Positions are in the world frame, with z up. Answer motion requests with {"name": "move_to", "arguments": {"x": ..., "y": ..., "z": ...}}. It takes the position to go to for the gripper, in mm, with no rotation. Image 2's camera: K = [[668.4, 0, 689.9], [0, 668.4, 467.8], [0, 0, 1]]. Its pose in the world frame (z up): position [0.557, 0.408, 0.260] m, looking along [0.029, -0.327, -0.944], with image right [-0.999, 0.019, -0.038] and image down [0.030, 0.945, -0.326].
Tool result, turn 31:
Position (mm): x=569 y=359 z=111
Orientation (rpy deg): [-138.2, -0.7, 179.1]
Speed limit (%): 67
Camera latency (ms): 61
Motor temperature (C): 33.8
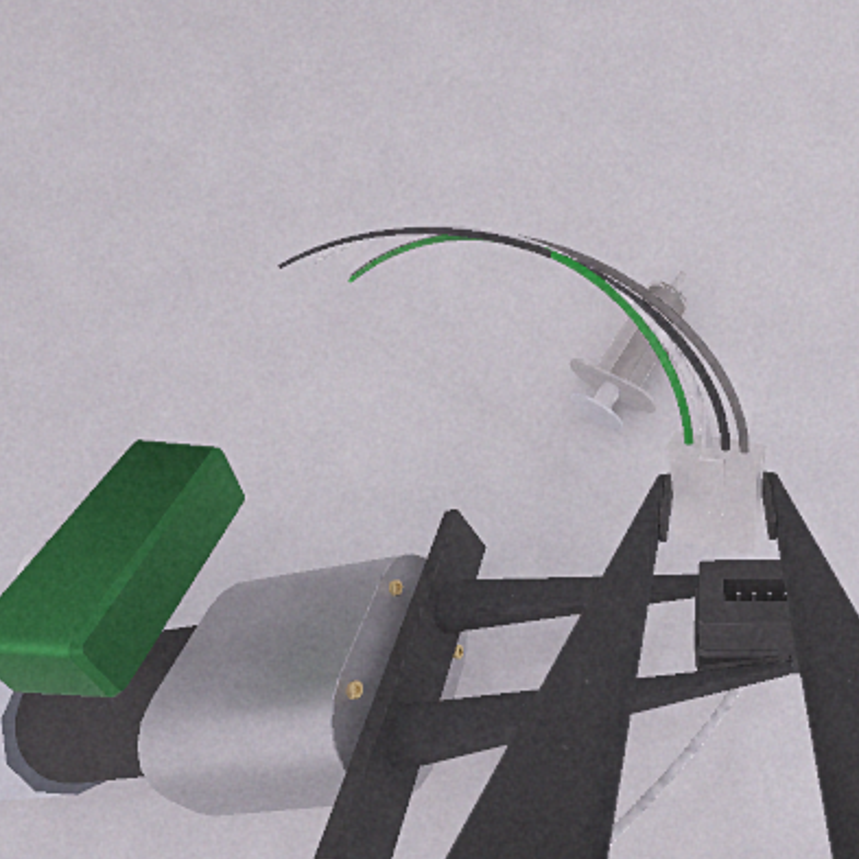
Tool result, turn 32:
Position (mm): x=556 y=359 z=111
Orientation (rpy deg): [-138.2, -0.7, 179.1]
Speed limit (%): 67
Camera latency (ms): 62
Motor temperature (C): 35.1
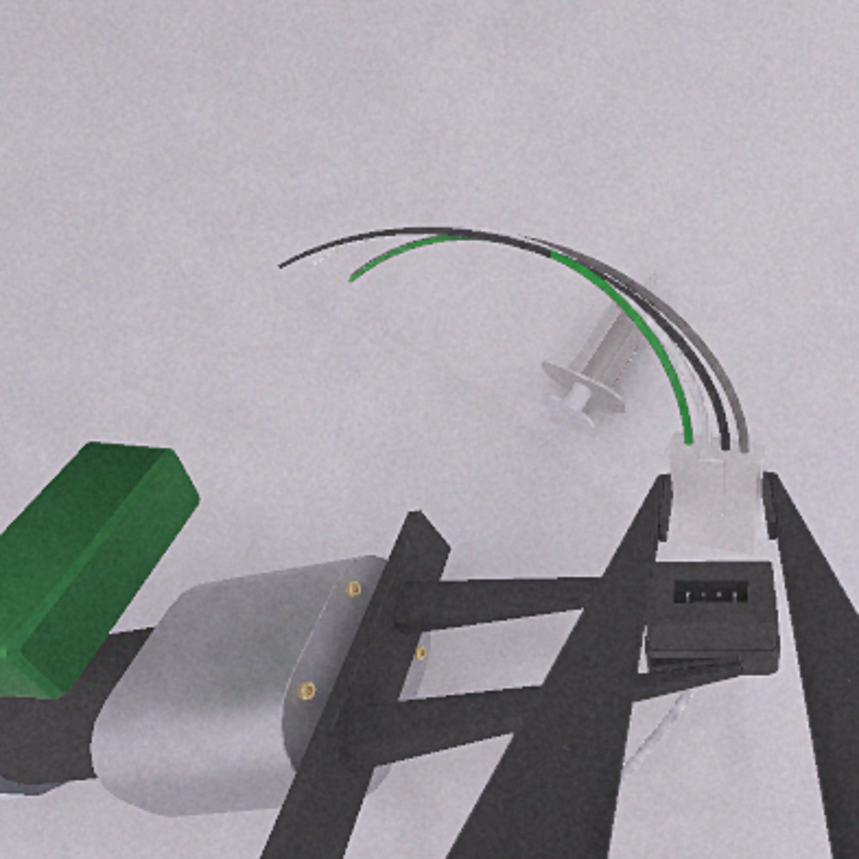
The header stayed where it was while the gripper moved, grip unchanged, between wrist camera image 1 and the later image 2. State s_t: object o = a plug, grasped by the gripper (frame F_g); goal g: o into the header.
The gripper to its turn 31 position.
{"name": "move_to", "arguments": {"x": 569, "y": 359, "z": 111}}

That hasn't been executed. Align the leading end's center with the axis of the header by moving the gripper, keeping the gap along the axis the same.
{"name": "move_to", "arguments": {"x": 558, "y": 360, "z": 111}}

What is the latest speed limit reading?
67%
